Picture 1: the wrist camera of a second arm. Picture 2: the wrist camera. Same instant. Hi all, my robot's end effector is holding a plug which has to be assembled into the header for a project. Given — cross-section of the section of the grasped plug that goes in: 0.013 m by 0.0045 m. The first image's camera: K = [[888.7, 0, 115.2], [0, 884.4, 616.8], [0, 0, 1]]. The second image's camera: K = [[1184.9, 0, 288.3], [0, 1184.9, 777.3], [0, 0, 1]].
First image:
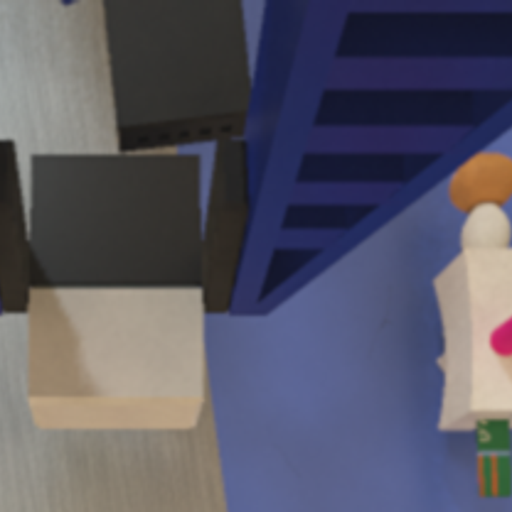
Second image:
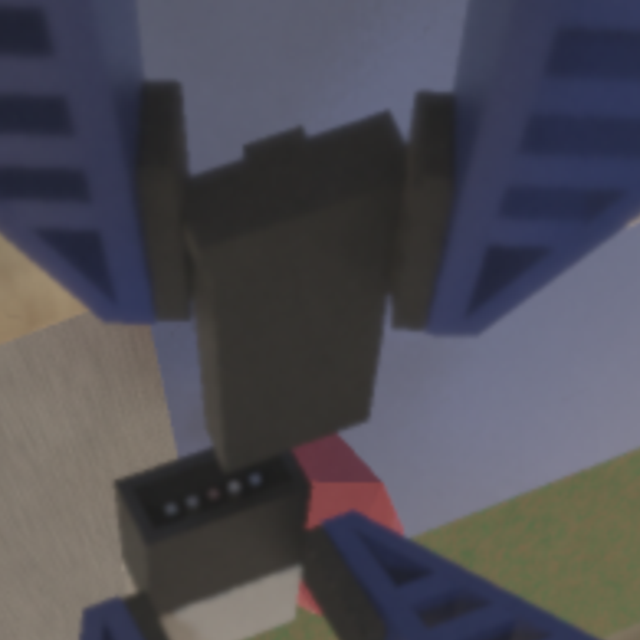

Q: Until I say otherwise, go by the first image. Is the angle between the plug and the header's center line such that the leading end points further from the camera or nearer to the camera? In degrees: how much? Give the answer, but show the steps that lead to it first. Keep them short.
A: Leading end at (184, 134)
10 mm back along its center line: (173, 32)
If it were straight, that would be at (183, 40)
The difference has a component of 9.5 px nearer to the camera
At about 7.91 px/mm, that's 9.5 / 7.91 = 1.2 mm
Its back end leans asin(1.2 / 10) = 7° that way, so its leading end points further from the camera
Answer: further, 7°
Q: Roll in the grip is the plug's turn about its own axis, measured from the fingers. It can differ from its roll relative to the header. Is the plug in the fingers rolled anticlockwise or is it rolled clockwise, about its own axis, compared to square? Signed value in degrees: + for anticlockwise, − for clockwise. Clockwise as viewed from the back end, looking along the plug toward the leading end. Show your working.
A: Across its leading end, its midline runs from (118, 142) to (251, 125)
Square in the fingers, that would run from (124, 156) to (249, 110)
So it's rolled about 24° anticlockwise
Answer: 24
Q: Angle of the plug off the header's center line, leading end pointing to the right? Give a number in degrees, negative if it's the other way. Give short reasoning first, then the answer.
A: Leading end at (184, 134)
10 mm back along its center line: (173, 32)
If it were straight, that would be at (183, 40)
The difference has a component of 10.5 px to the left
At about 10.27 px/mm, that's 10.5 / 10.27 = 1.0 mm
Its back end leans asin(1.0 / 10) = 6° that way, so its leading end points to the right
Answer: 6
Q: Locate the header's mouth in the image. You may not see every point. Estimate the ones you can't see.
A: (115, 178)
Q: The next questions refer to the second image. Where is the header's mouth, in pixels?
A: (213, 483)
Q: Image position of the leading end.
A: (287, 426)
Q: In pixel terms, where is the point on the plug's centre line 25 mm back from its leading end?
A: (294, 223)
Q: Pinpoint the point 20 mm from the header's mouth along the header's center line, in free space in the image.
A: (215, 313)
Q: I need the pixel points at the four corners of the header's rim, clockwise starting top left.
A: (132, 487), (271, 438), (294, 480), (153, 530)
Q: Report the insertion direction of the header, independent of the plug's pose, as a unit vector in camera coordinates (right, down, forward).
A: [-0.07, 0.37, 0.93]
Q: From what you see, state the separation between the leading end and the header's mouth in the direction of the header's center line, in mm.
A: 4.6 mm
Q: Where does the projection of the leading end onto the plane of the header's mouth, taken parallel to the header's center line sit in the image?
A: (284, 460)
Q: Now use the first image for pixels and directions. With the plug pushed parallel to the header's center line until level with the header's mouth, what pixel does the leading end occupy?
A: (185, 177)
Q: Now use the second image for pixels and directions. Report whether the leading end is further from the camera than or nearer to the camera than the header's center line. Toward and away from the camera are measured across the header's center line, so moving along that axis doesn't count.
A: further
